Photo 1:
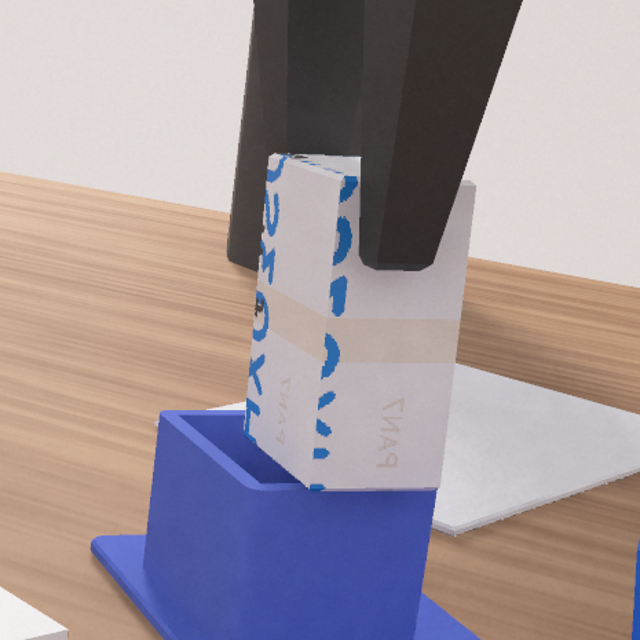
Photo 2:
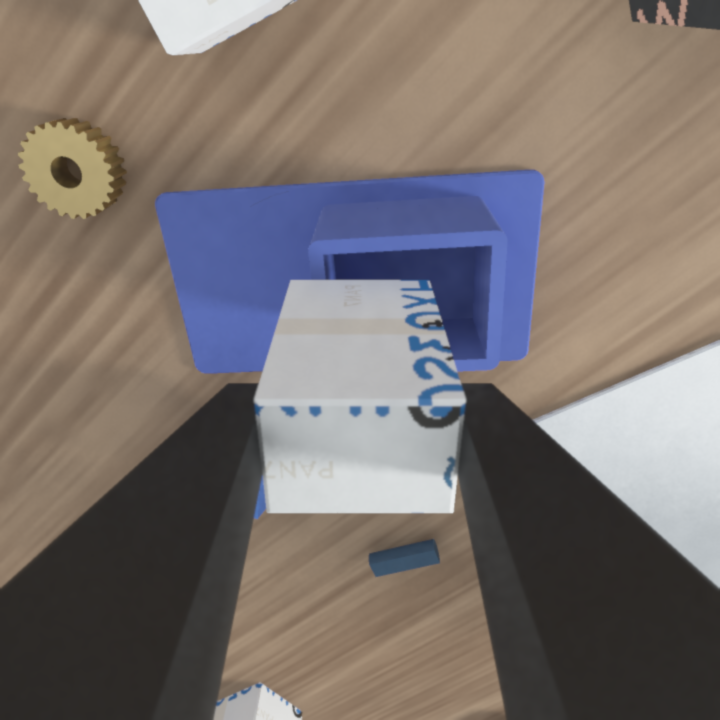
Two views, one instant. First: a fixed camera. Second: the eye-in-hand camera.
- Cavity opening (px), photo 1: [292, 446]
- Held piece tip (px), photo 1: [337, 463]
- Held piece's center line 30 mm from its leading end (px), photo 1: [355, 285]
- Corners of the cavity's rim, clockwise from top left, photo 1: [178, 415], [319, 415], [417, 481], [260, 483]
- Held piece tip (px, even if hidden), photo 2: [360, 324]
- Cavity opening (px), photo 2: [408, 309]
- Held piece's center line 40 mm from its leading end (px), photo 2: [360, 426]
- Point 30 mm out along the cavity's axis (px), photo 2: [415, 379]
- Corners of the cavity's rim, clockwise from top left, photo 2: [323, 254], [492, 245], [486, 358], [334, 365]
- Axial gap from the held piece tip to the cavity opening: 0.8 mm
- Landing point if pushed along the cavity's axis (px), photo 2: [360, 322]
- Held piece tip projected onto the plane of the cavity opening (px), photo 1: [336, 468]
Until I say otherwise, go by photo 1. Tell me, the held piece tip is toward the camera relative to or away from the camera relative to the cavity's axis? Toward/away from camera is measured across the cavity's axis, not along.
Toward
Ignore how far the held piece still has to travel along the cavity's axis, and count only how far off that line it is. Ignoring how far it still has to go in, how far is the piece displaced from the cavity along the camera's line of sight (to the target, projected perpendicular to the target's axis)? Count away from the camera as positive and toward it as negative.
-8.6 mm
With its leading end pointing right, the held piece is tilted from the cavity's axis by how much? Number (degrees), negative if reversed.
2
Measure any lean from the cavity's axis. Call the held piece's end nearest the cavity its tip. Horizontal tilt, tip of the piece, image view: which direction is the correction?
Left
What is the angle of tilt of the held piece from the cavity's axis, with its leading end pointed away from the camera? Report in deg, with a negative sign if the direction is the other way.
-1
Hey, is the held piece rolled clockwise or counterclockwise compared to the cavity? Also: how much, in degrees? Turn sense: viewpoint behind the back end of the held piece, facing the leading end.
Clockwise, 4°
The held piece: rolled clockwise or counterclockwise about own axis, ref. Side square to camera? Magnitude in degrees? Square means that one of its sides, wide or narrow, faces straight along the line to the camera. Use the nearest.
Counterclockwise, 24°
